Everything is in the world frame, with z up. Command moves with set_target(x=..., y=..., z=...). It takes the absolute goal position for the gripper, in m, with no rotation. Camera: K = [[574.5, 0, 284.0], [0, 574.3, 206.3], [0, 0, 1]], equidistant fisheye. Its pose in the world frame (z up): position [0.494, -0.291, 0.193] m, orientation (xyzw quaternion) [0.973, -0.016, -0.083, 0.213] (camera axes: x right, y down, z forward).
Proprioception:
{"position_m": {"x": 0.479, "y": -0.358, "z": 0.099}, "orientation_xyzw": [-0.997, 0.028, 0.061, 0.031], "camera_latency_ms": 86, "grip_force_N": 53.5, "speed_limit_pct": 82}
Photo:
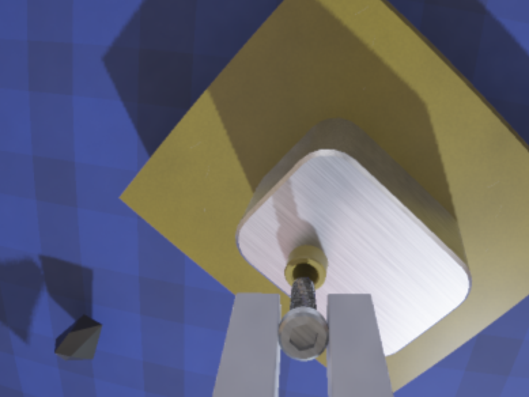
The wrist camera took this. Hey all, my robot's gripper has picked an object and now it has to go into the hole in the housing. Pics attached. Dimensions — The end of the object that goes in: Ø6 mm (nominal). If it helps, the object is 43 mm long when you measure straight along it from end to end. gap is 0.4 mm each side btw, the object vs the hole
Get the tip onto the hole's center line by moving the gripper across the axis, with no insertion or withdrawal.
set_target(x=0.479, y=-0.356, z=0.099)
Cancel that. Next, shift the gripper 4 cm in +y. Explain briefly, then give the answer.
Now at {"x": 0.479, "y": -0.358, "z": 0.099}
Move by {"x": 0.000, "y": 0.040, "z": 0.000}
x: 0.479 + 0.000 = 0.479
y: -0.358 + 0.040 = -0.318
z: 0.099 + 0.000 = 0.099
So: set_target(x=0.479, y=-0.318, z=0.099)
